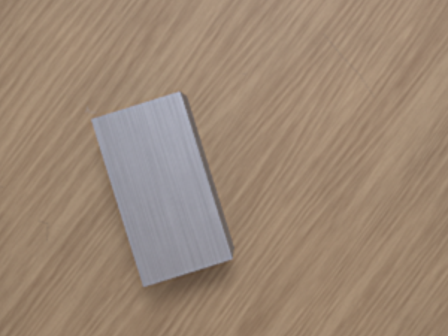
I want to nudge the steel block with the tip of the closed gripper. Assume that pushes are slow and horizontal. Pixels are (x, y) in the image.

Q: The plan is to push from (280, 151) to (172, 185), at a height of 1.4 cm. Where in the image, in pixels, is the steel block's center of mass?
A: (166, 186)

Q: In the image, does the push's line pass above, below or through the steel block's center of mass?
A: Through it

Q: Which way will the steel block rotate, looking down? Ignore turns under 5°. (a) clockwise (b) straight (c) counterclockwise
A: b
